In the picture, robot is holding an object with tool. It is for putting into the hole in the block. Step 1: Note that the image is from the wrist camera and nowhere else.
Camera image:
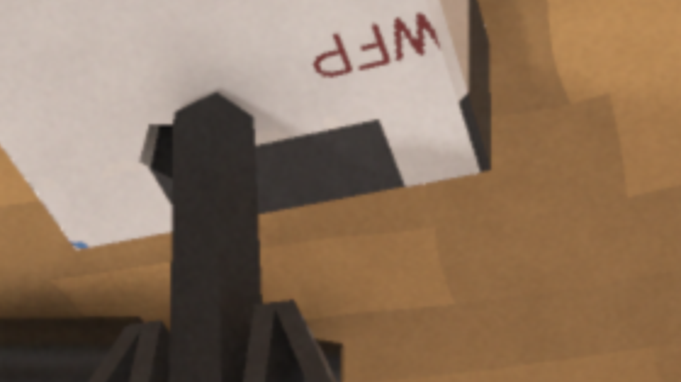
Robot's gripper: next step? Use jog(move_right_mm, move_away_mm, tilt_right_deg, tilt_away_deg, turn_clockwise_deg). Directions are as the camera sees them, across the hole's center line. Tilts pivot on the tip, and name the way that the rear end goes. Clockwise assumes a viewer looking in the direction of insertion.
jog(-2.2, 4.9, -7, 4, 27)
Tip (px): (212, 121)
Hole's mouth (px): (181, 152)
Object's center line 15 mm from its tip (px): (214, 253)
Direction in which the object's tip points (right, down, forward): [0.00, -0.80, 0.61]
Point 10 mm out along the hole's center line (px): (164, 239)
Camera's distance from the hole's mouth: 10.6 cm
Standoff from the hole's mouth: 1 mm
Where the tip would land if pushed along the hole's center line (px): (213, 116)
